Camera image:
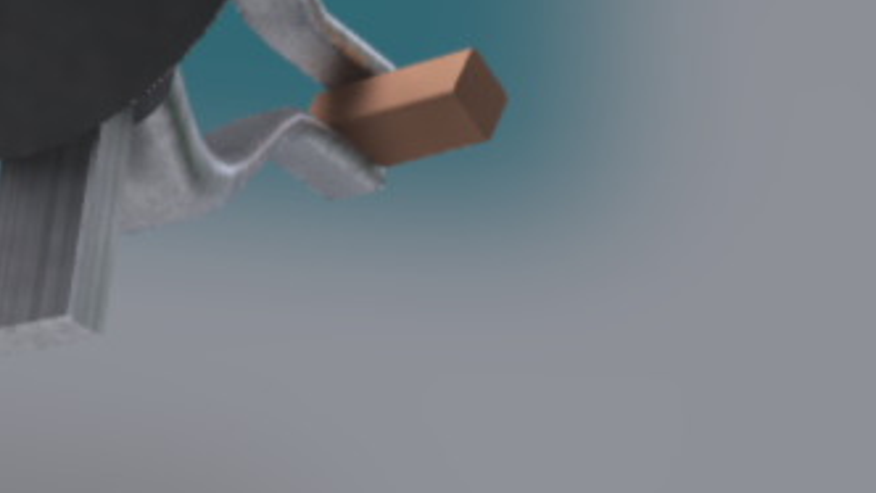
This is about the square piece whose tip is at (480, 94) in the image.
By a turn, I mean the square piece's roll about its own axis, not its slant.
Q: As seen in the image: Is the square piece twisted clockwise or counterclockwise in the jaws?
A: Clockwise

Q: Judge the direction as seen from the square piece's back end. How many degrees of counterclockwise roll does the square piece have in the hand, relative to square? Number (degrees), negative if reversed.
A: 23
